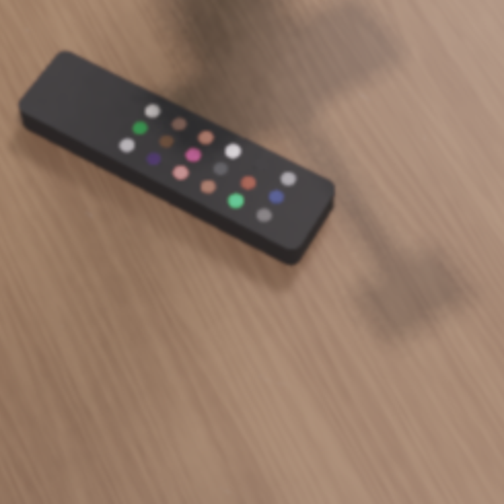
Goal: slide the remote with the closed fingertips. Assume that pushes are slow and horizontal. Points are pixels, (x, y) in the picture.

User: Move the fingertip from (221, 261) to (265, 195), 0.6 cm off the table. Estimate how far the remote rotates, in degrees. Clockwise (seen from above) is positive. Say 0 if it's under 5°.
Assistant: -21
